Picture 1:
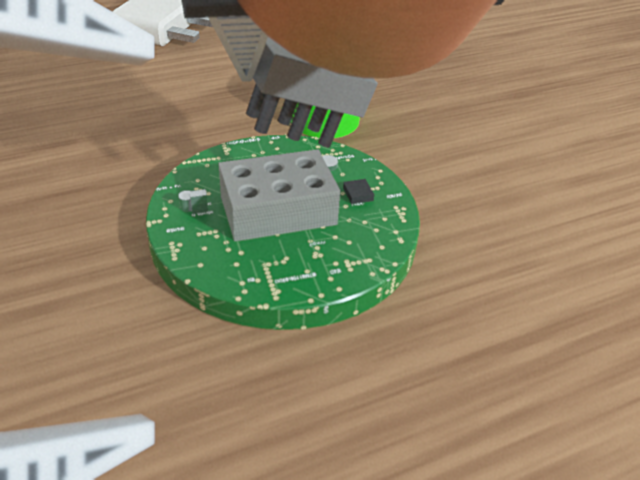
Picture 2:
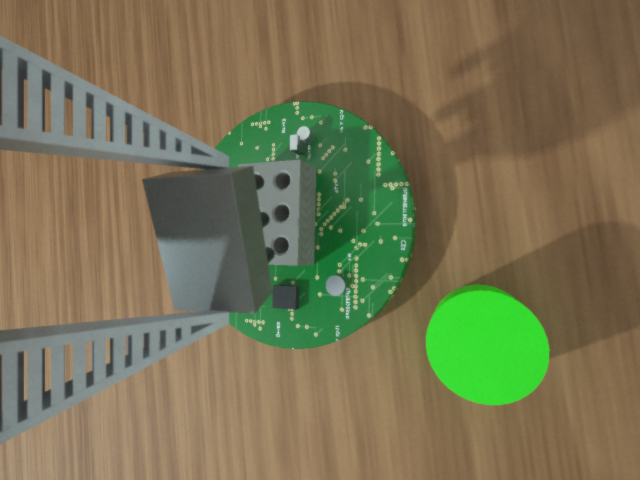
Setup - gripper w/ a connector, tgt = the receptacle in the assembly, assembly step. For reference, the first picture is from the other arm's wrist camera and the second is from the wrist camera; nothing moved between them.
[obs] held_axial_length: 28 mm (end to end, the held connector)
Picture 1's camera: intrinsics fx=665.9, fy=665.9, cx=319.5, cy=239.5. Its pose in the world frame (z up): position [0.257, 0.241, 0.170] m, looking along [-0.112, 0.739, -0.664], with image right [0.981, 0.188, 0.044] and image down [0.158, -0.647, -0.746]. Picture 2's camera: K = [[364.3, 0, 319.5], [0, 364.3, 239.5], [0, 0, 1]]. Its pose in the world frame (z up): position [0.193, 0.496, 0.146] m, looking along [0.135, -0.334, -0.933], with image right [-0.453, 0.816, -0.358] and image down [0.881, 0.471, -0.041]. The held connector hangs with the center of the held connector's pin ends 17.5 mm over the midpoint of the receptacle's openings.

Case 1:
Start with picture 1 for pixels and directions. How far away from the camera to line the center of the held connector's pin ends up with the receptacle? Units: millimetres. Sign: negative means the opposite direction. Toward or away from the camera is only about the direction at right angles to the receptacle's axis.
-3.2

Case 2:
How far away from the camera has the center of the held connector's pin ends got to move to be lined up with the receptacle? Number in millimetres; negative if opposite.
-3.2

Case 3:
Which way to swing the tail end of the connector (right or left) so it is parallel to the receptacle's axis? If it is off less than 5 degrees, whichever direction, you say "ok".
left

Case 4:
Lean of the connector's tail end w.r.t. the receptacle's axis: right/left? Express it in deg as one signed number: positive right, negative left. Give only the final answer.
18.8

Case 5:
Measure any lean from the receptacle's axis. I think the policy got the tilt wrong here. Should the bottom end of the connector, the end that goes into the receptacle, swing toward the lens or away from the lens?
away

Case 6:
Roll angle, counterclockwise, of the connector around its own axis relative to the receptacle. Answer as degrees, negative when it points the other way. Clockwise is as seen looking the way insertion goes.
0.5

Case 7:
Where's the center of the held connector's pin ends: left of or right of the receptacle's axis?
right

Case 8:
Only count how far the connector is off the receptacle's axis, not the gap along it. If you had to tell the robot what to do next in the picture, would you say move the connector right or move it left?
I'd say move it left.

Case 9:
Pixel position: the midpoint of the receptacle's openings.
(278, 176)

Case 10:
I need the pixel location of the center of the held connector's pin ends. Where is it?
(288, 130)

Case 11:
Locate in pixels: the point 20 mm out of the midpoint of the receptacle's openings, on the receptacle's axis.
(278, 128)

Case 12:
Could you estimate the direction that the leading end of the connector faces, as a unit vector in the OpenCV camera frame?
[-0.35, 0.82, 0.46]

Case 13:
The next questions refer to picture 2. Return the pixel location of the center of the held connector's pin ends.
(245, 219)

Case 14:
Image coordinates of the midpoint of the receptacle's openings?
(266, 213)

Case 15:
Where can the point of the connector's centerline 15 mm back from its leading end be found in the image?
(223, 233)

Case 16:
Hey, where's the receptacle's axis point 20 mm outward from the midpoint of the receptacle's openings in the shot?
(236, 206)

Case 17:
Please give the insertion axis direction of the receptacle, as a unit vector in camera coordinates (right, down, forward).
[0.36, 0.04, 0.93]

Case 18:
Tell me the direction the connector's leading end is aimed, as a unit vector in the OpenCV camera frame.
[0.25, -0.32, 0.91]

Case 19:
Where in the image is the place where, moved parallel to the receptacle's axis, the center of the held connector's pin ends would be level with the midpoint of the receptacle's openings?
(271, 223)

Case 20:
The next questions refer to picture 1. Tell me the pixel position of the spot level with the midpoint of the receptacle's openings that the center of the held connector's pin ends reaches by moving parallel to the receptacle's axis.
(287, 171)

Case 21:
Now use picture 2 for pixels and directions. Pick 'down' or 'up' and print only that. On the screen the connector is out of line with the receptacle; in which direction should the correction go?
up
